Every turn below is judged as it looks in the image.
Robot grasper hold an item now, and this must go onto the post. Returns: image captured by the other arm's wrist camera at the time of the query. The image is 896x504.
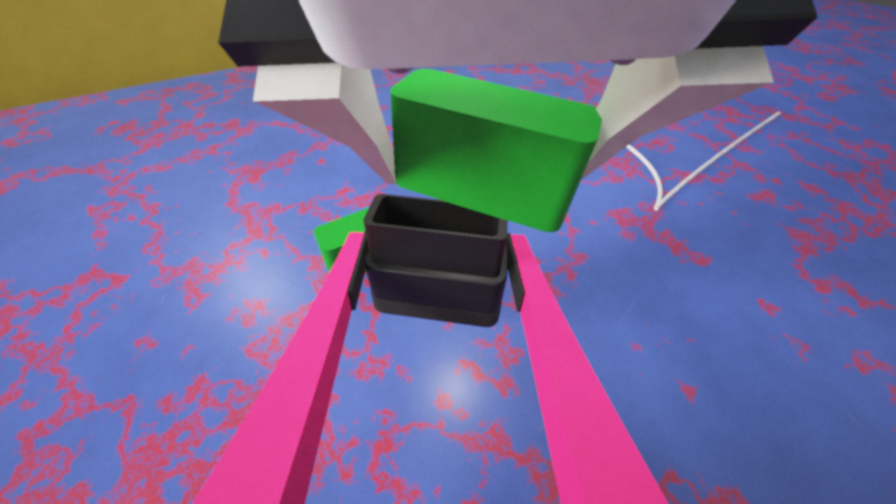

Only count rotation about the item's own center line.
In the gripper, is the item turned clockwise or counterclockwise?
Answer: clockwise

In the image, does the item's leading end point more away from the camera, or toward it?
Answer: away
